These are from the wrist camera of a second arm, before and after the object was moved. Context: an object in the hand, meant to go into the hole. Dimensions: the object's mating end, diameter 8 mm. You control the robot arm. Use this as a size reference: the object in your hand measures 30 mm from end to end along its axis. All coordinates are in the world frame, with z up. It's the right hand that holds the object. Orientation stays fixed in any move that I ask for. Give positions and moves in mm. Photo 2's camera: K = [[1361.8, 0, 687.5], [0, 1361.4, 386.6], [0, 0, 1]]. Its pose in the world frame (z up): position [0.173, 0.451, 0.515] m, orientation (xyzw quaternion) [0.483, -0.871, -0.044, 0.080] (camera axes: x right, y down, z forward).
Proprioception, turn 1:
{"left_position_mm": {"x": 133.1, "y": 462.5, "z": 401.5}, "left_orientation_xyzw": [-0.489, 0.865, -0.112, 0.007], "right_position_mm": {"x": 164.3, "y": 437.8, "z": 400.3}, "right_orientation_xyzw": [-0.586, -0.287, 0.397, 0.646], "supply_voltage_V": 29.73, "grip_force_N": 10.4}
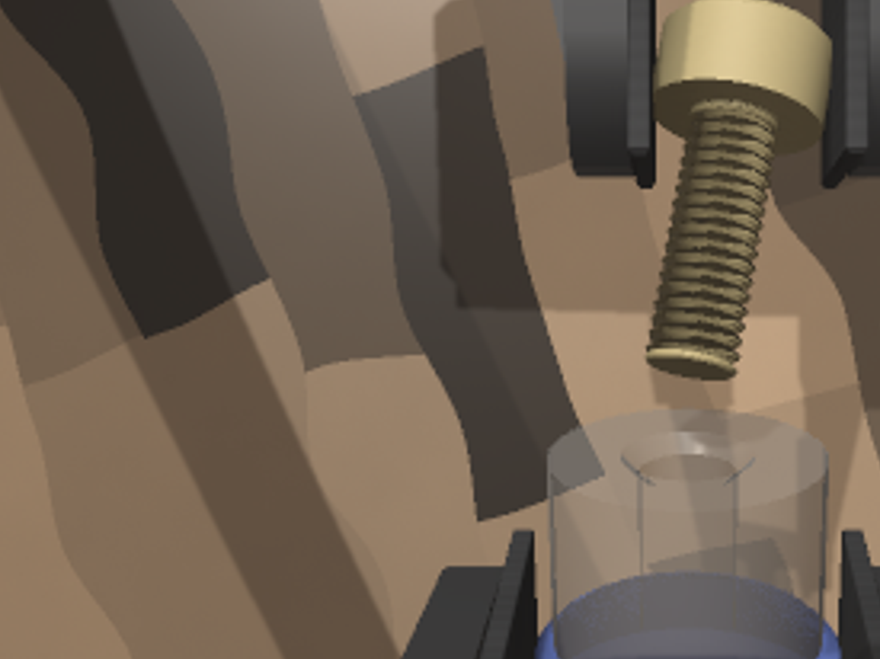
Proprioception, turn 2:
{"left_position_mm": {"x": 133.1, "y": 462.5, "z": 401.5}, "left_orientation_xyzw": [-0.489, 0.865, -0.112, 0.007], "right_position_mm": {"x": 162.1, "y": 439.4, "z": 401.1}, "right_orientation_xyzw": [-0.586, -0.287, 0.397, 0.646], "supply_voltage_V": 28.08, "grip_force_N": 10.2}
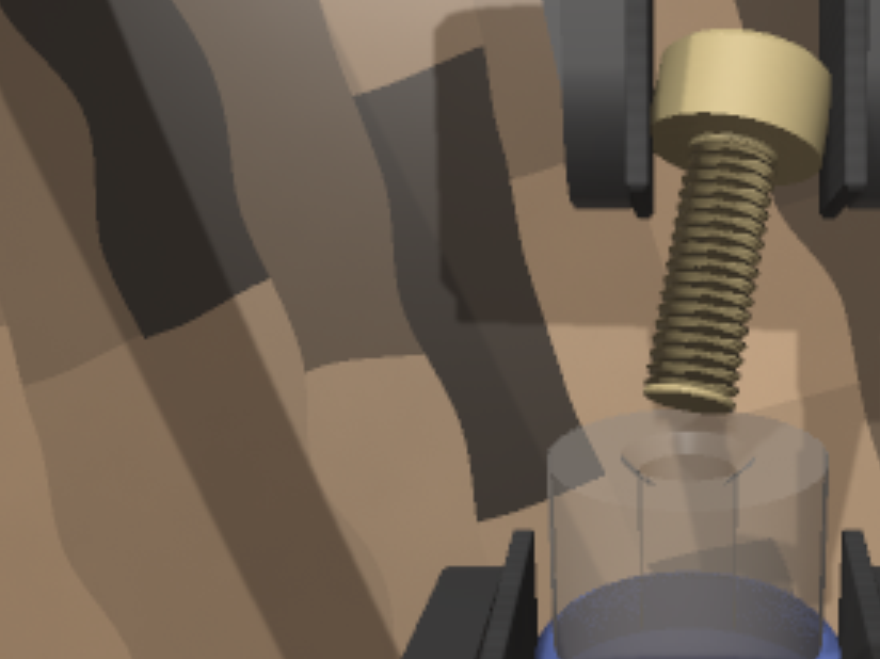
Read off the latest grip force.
10.2 N
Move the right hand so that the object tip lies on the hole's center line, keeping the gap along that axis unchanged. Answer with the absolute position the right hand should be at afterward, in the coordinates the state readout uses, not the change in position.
{"x": 162.1, "y": 439.4, "z": 401.1}
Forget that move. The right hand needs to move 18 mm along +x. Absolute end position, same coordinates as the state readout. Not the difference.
{"x": 180.1, "y": 439.4, "z": 401.1}
